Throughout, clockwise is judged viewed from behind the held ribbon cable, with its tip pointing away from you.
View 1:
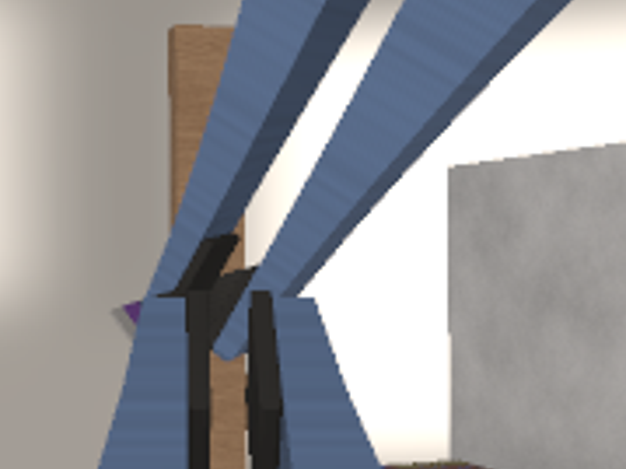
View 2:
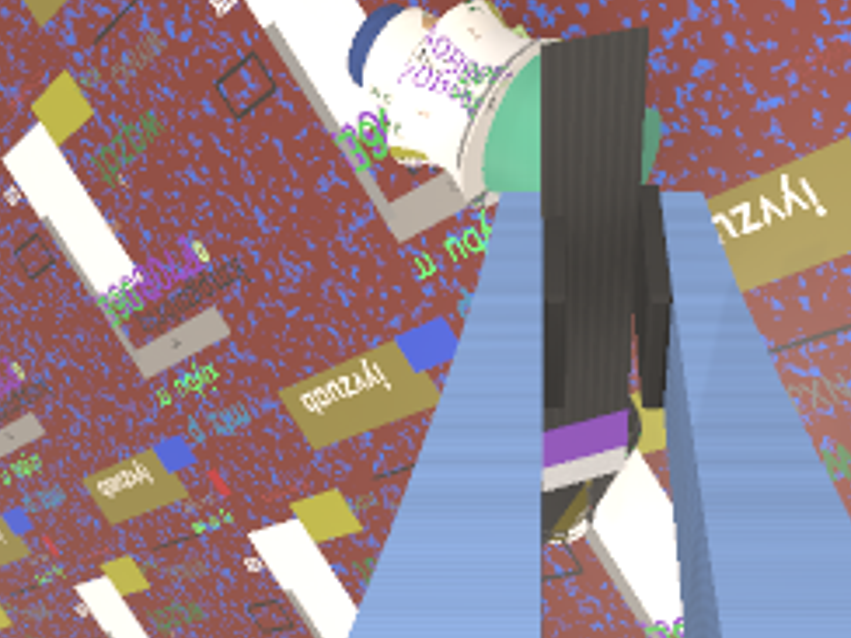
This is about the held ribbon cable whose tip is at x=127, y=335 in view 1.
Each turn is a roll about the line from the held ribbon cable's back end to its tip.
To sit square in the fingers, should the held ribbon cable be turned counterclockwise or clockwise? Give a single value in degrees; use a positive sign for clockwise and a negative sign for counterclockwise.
+20
